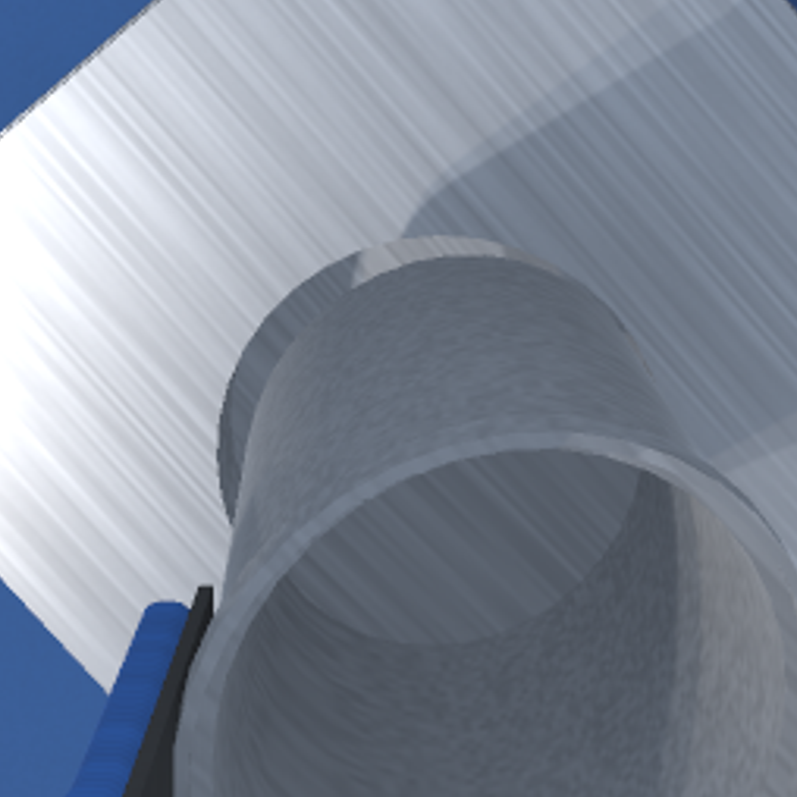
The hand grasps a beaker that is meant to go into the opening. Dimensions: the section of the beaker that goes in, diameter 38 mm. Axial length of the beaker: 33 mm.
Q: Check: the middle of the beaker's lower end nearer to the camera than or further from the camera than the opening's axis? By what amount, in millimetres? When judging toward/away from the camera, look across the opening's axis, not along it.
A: 6 mm nearer
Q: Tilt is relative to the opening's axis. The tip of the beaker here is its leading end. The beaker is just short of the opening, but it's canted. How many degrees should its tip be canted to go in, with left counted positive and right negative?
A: -10°
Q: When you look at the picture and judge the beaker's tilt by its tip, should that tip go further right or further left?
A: The tip should go further right.
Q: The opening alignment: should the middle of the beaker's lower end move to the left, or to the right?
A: Left
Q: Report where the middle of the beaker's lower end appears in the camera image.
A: x=453, y=452
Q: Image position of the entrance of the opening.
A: x=442, y=455
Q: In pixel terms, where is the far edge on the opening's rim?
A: x=426, y=669
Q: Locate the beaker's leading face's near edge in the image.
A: x=468, y=254
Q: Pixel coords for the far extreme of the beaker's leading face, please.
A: x=438, y=646
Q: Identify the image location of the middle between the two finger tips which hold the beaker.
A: x=509, y=690
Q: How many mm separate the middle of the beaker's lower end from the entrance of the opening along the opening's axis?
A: 9 mm
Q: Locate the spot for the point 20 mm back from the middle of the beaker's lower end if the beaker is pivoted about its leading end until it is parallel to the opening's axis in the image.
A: x=442, y=611
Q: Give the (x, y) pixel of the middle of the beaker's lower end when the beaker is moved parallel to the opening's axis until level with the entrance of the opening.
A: x=457, y=399
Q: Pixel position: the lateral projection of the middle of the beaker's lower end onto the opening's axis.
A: x=437, y=512
